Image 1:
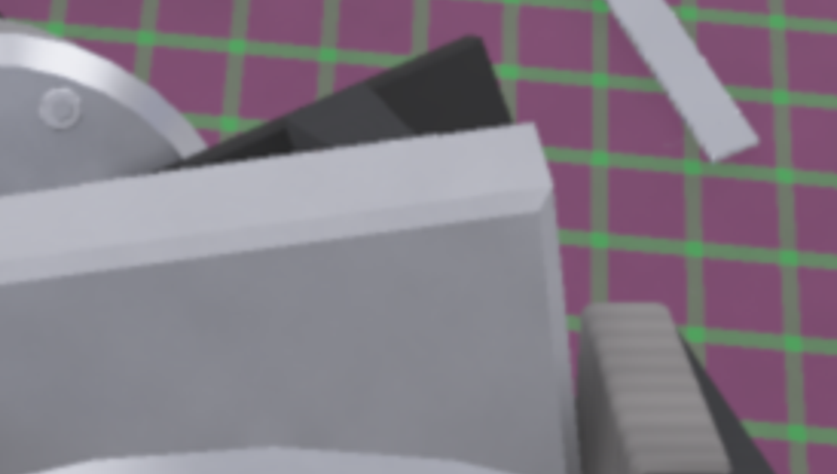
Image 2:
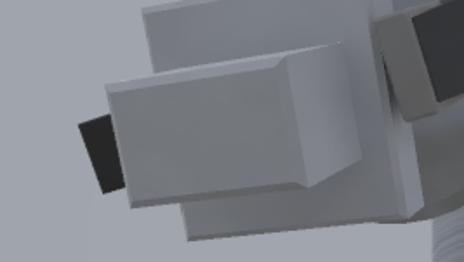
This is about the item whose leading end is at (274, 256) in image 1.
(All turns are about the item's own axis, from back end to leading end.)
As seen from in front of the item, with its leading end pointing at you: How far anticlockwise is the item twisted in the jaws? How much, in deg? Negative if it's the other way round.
-8.6
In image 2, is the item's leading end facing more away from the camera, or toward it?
Toward
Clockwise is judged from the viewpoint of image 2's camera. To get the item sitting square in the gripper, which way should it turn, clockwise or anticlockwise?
Anticlockwise
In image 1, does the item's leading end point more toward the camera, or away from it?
Away
